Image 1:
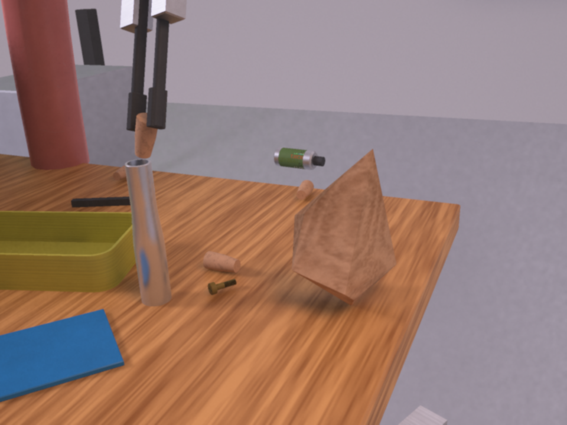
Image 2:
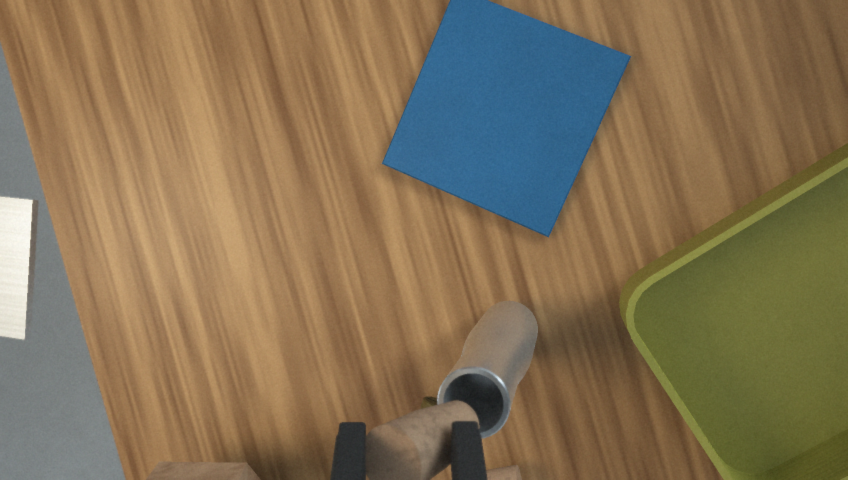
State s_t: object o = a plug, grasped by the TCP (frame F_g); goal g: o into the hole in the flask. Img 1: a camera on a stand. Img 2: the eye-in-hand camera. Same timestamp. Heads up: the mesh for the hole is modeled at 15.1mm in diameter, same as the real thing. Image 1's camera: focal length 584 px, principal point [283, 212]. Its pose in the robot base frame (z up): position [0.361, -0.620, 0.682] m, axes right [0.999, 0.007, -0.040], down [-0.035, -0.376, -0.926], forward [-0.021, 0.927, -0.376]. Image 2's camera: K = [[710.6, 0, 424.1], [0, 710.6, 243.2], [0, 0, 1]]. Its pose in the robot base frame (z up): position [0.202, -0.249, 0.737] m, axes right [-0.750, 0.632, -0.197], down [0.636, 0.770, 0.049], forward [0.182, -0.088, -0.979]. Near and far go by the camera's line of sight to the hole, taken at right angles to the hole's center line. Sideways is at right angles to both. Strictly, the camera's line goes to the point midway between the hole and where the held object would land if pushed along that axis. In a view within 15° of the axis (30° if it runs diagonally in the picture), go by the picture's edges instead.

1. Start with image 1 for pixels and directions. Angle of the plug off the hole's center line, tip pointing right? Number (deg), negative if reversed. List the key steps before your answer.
Tip at [142, 154]
20 mm back along its center line: [146, 129]
If it were straight, that would be at [139, 126]
The difference has a component of 6.6 px right
At about 1.49 px/mm, that's 6.6 / 1.49 = 4.4 mm
Its back end leans asin(4.4 / 20) = 13° that way, so its tip points left
=> -13

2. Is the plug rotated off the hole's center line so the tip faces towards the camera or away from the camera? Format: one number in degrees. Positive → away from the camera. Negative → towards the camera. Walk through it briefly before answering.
If it were straight, the plug would be seen about 75° from end-on
It's seen about 59° from end-on
Its back end leans 75 - 59 = 16° towards the camera, so its tip points away from the camera
=> 16
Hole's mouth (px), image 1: [137, 162]
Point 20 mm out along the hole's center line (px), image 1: [133, 134]
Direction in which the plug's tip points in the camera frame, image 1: [-0.25, 0.79, 0.56]
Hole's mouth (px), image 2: [473, 403]
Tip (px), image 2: [459, 422]
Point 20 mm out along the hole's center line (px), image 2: [461, 427]
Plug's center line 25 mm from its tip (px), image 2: [400, 455]
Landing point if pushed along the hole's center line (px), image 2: [462, 416]
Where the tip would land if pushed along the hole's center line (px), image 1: [144, 162]
